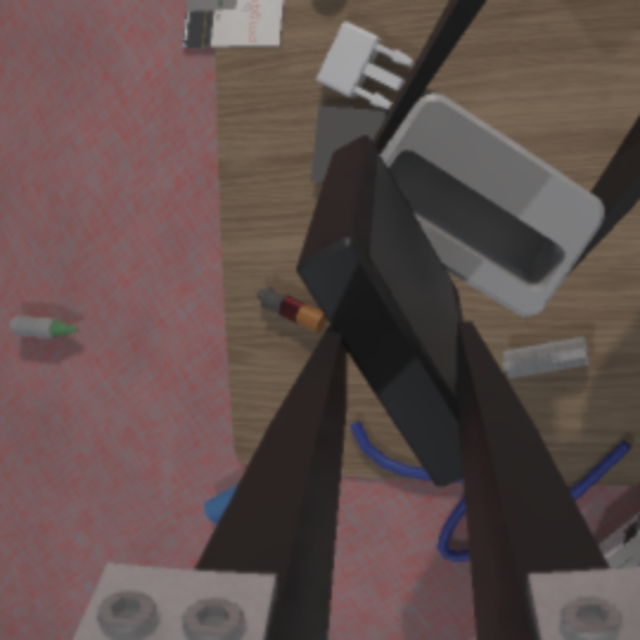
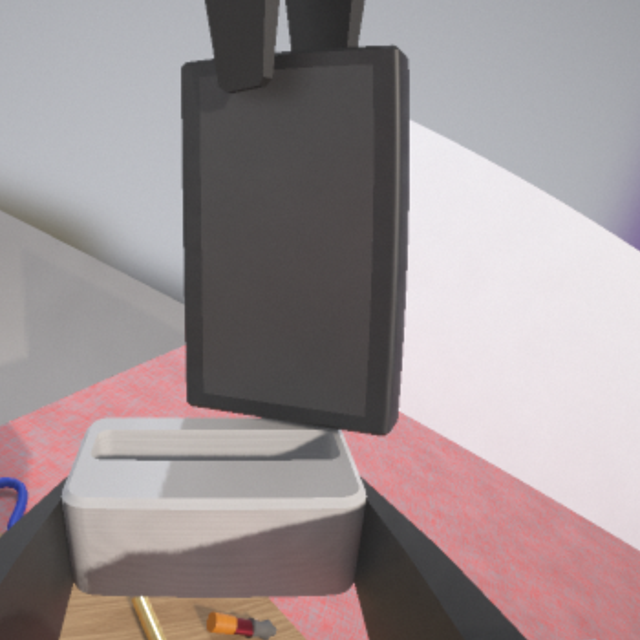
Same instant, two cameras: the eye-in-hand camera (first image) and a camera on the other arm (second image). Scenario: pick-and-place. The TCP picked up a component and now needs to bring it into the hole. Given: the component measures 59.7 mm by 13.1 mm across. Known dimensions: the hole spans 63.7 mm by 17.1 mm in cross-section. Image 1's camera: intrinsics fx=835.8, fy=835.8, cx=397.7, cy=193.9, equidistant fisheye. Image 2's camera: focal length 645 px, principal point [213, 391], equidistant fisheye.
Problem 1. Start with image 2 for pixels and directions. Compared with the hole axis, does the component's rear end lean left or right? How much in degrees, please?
left, 1°

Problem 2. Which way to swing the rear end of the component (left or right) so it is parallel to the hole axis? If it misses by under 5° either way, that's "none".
none
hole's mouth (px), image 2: [215, 444]

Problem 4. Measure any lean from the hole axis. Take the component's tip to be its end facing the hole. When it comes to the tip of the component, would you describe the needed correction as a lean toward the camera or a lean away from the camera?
Away

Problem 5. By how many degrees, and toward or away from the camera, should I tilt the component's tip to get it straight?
6 degrees, away from the camera.

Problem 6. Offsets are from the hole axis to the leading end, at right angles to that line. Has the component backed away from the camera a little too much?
Yes

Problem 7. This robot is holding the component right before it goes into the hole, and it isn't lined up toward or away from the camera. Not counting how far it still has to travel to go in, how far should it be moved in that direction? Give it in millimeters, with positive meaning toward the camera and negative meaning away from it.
+15 mm
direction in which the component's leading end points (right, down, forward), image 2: [0.01, 0.96, 0.29]
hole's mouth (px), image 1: [474, 222]
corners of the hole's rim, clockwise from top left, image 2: [99, 429], [331, 429], [342, 459], [88, 459]

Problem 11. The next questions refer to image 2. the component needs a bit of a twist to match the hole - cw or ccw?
ccw

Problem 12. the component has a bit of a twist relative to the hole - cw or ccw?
cw
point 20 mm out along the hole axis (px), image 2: [215, 372]
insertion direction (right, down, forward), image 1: [-0.05, -0.18, 0.98]
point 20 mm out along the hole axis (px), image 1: [484, 237]
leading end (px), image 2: [288, 414]
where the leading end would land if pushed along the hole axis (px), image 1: [396, 223]
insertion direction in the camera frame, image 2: [0.00, 0.92, 0.39]
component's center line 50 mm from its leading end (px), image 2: [291, 232]
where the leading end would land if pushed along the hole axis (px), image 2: [288, 422]
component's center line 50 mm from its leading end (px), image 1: [397, 286]

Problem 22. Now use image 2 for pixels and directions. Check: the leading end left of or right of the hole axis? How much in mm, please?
right, 19 mm

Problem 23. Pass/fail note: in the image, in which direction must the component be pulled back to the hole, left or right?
Left
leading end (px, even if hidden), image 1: [396, 225]

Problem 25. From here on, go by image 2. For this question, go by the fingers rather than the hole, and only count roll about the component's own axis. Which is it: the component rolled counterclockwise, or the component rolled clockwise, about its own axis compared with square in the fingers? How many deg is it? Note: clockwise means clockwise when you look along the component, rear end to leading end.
counterclockwise, 29°
